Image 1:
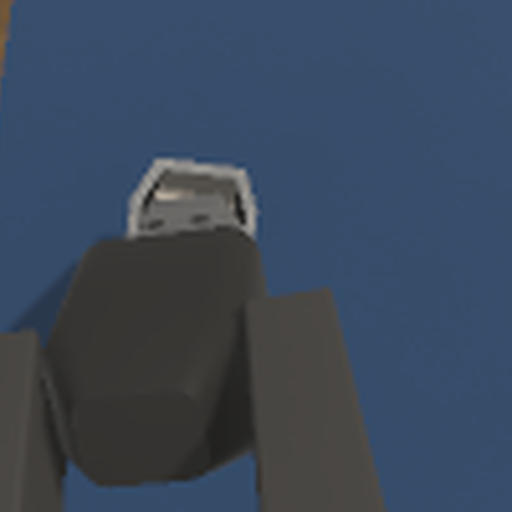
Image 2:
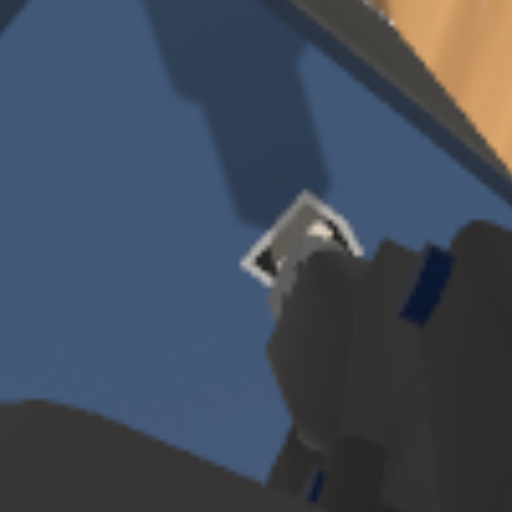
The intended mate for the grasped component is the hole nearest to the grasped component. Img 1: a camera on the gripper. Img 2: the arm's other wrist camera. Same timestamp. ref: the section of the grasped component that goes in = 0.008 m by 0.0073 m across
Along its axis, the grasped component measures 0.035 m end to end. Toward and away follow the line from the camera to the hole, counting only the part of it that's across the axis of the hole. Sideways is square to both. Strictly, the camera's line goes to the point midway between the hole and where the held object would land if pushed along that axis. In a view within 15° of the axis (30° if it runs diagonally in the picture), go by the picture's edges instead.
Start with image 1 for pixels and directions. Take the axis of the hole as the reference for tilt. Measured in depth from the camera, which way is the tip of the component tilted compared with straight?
Toward the camera

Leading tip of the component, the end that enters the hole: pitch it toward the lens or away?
Away

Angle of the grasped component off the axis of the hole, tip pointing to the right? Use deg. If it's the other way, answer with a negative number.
3

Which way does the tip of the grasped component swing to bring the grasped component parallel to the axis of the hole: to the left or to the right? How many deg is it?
left, 3°

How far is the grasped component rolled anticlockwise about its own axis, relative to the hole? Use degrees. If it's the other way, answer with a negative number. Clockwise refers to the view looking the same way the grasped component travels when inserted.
18

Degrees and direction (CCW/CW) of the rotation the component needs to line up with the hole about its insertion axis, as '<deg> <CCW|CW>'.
18 CW
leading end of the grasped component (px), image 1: (192, 236)
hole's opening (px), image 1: (193, 216)
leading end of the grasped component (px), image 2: (314, 274)
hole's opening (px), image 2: (306, 252)
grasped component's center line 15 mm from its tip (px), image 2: (344, 332)
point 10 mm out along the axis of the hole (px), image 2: (327, 296)
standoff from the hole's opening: 5 mm
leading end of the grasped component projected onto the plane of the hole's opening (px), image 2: (304, 253)
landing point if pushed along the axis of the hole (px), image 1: (194, 217)
